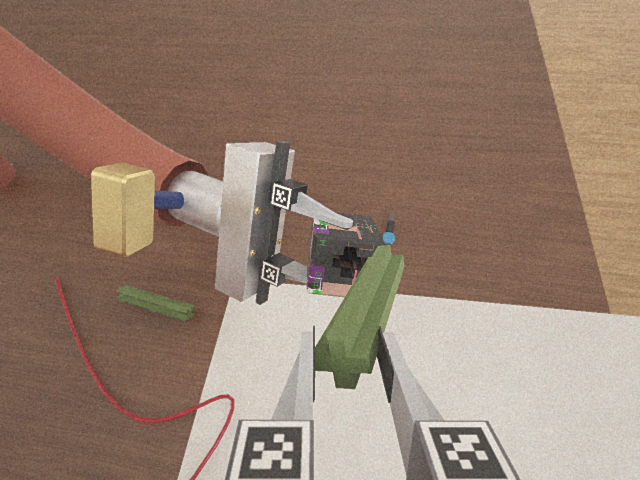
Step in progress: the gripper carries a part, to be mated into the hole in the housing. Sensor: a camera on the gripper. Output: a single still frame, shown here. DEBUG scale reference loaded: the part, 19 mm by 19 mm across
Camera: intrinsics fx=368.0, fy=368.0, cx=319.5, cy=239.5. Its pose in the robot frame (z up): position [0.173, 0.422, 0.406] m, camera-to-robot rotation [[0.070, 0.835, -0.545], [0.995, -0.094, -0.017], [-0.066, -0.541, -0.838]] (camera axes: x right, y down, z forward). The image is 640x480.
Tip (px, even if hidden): (386, 261)
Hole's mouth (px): (349, 262)
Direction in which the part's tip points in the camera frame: [0.32, -0.29, 0.90]
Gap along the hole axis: 30.8 mm
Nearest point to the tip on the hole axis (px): (354, 284)
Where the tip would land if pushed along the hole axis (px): (377, 241)

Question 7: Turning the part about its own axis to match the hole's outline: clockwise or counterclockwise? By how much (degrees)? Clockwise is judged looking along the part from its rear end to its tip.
18° clockwise

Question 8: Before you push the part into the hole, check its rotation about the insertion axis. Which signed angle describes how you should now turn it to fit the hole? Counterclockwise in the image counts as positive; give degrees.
-18°

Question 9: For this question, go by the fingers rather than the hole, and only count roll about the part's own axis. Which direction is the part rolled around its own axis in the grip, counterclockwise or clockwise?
Counterclockwise

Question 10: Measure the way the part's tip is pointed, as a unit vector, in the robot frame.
[-0.71, 0.33, -0.62]

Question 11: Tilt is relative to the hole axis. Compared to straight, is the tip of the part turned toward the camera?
No

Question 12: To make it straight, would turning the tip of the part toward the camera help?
Yes

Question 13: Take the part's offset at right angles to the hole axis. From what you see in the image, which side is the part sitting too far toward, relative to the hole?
The right

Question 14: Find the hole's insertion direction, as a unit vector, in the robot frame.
[-0.80, 0.00, -0.59]

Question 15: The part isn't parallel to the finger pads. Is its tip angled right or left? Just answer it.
Right

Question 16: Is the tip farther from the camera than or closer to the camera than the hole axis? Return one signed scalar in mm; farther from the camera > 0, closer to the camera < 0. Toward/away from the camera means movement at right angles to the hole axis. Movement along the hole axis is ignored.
-7.8

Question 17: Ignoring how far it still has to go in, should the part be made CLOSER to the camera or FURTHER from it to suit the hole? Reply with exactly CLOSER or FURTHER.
FURTHER

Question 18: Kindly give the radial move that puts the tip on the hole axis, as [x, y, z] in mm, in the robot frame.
[7.5, -18.6, -10.2]

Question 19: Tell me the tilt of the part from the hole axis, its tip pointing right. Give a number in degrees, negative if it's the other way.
+17

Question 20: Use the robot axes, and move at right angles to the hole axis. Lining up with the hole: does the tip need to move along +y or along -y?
-y
